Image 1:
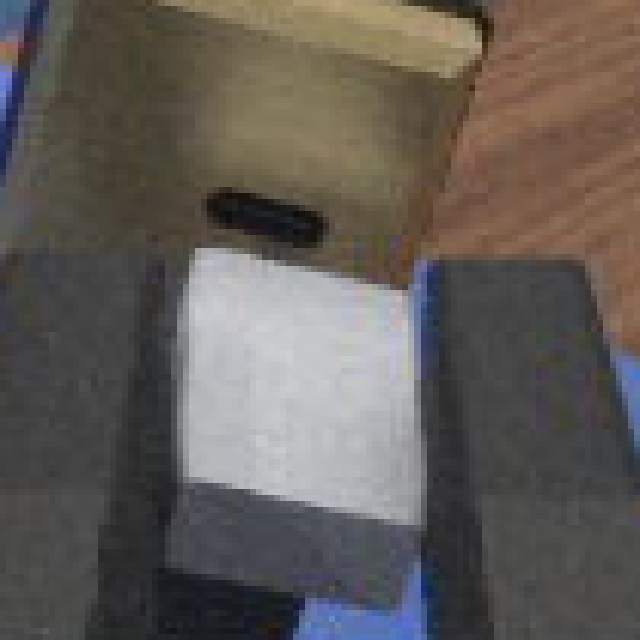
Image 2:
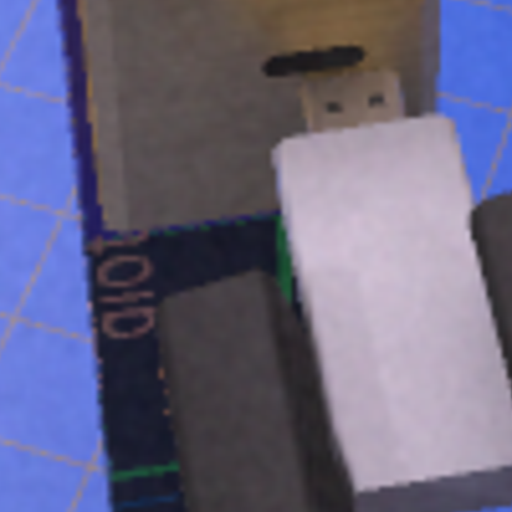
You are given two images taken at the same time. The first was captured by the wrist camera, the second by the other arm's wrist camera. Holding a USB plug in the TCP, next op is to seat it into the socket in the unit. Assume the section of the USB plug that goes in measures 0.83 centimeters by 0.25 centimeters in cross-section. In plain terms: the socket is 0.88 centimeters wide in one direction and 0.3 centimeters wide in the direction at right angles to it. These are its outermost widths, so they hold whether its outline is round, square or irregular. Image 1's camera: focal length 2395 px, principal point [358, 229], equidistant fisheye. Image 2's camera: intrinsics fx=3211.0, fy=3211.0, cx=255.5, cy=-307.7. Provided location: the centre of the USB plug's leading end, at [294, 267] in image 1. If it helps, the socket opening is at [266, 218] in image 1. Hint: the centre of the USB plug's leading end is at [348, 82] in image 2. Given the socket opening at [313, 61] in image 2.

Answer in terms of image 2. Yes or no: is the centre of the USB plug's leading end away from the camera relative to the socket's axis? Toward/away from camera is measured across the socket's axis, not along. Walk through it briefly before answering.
Image 2: tip at [348, 82], socket at [313, 61]
Image 1: tip at [294, 267], socket at [266, 218]
Let g be the gap along the axis, d the offset away from image 2's camera, and s the offset to the right in image 2
s ≈ 2.4 mm
In image 2 it looks 2.3 mm out along the axis: 0.79 g + 0.61 d = 2.3
In image 1 it looks 3.4 mm out along the axis: 0.37 g + 0.93 d + 0.09 s = 3.4
Solving: g = 0.4 mm, d = 3.3 mm
Answer: yes
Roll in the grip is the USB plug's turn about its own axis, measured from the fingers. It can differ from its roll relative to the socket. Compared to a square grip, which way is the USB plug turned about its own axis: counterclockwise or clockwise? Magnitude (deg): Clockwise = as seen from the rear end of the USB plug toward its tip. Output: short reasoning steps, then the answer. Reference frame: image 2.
Across its tip, its midline runs from [300, 89] to [395, 74]
Square in the fingers, that would run from [302, 96] to [394, 67]
So it's rolled about 14° clockwise
Answer: clockwise, 14°
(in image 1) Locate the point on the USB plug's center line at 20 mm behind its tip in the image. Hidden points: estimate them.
[293, 390]
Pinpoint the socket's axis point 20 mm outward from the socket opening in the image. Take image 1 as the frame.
[261, 335]
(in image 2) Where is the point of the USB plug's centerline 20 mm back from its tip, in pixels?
[393, 277]
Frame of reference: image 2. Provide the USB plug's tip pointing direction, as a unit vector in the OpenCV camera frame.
[-0.16, -0.70, 0.70]
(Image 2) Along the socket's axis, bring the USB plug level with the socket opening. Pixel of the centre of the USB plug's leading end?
[347, 77]
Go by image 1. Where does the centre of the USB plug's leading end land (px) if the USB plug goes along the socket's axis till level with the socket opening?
[294, 265]
